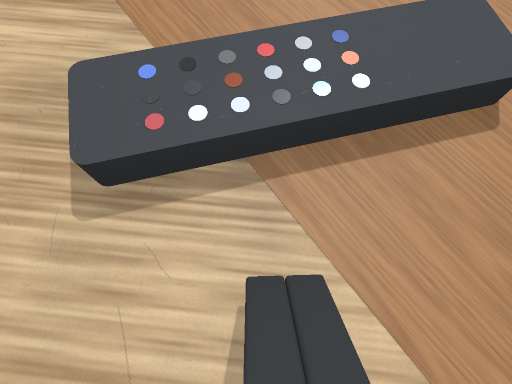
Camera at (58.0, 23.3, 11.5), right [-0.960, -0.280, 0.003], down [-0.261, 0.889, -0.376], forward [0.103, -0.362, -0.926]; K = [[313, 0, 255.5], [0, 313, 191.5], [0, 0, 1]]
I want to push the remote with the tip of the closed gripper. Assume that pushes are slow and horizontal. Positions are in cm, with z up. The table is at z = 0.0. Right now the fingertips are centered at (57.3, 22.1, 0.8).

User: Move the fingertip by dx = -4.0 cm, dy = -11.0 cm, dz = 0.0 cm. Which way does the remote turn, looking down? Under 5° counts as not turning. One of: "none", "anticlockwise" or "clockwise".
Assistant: anticlockwise

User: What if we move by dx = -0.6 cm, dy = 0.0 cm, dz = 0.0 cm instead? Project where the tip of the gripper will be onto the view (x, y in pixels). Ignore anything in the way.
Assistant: (303, 294)
